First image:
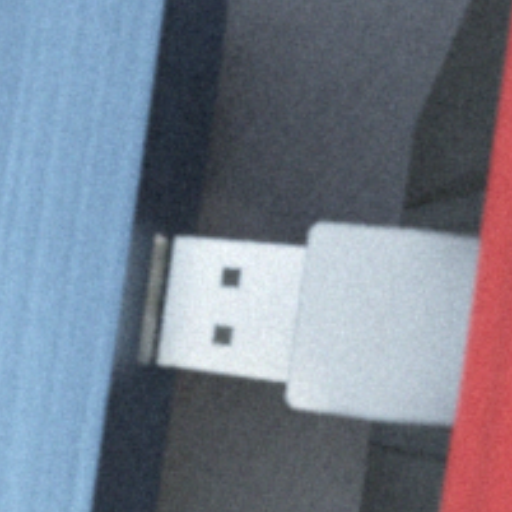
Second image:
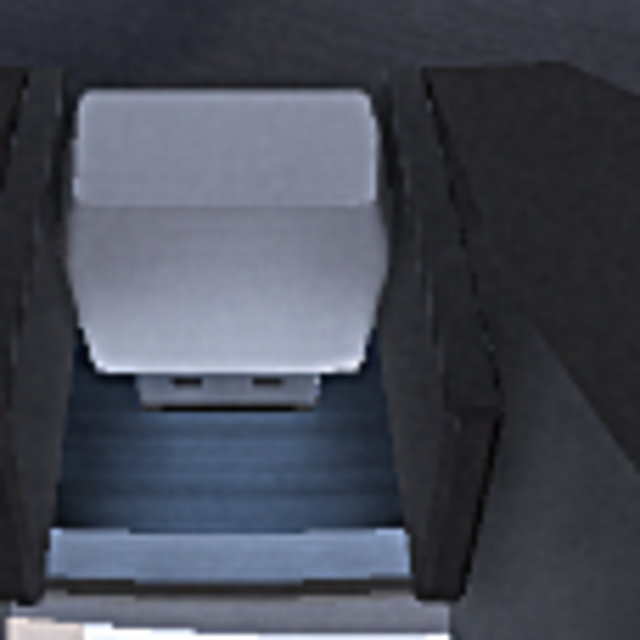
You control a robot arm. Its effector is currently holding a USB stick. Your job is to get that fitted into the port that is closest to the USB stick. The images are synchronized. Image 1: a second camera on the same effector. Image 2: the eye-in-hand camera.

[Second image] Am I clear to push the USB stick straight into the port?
Yes. It's lined up and straight, so guide it straight in.
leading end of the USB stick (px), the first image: (169, 301)
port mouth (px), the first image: (153, 300)
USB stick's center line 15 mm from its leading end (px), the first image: (337, 320)
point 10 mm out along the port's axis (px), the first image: (261, 312)
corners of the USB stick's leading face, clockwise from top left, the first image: (173, 235), (183, 242), (165, 365), (155, 363)
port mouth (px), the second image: (228, 382)
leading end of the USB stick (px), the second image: (227, 376)
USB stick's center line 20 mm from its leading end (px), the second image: (226, 278)
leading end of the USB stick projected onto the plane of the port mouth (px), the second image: (228, 382)
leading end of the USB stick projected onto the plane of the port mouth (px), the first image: (153, 299)
